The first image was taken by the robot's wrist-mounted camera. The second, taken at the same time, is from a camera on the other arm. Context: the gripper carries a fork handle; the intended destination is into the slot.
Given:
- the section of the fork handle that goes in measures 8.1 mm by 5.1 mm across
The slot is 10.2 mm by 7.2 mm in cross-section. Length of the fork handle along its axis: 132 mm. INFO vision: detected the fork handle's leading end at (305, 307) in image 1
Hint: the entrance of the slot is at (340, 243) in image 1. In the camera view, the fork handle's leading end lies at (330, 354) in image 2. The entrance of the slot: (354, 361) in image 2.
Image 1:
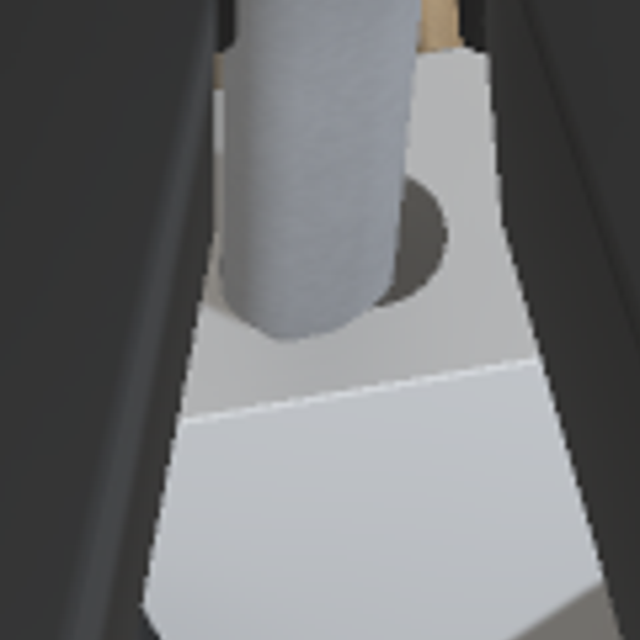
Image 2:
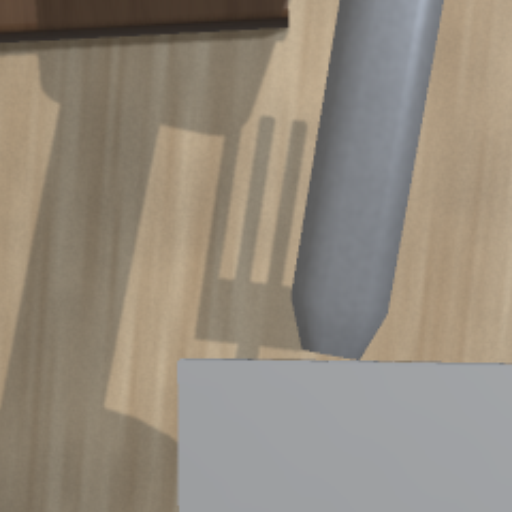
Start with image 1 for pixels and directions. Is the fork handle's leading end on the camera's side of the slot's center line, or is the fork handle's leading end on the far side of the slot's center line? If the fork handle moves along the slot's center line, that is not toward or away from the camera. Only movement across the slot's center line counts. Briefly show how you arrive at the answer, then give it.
Image 1: leading end at (305, 307), slot at (340, 243)
Image 2: leading end at (330, 354), slot at (354, 361)
Let g be the gap along the axis, d the offset away from image 1's camera, and s the offset to the right in image 1
s ≈ -2.5 mm
In image 1 it looks -2.4 mm out along the axis: 0.44 g + 0.9 d + 0.01 s = -2.4
In image 2 it looks 0.5 mm out along the axis: 1.0 g + 0.01 d = 0.5
Solving: g = 0.5 mm, d = -2.9 mm
So: camera's side
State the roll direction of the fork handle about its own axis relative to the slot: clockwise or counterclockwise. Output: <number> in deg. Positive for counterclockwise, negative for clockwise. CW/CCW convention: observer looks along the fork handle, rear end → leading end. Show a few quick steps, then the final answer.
Across its leading end, its midline runs from (255, 318) to (354, 295)
Matched to the slot, that would run from (253, 312) to (356, 301)
So it's rolled about 7° counterclockwise
So: 7
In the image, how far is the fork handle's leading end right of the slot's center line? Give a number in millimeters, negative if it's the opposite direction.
-2.5
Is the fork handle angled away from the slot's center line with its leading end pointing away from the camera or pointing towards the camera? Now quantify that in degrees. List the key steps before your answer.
Leading end at (305, 307)
20 mm back along its center line: (315, 119)
If it were straight, that would be at (238, 117)
The difference has a component of 23.4 px towards the camera
At about 20.68 px/mm, that's 23.4 / 20.68 = 1.1 mm
Its rear end leans asin(1.1 / 20) = 3° that way, so its leading end points away from the camera
So: 3° away
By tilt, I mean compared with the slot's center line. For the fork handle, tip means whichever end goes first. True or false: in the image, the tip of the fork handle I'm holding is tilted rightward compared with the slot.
False
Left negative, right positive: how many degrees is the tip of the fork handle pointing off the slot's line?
-9°
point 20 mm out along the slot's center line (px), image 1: (278, 49)
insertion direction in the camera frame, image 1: [0.14, 0.52, 0.85]
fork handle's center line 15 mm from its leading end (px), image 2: (363, 166)
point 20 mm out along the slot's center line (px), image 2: (357, 110)
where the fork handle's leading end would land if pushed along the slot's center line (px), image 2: (330, 361)
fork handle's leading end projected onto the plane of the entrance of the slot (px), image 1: (306, 311)
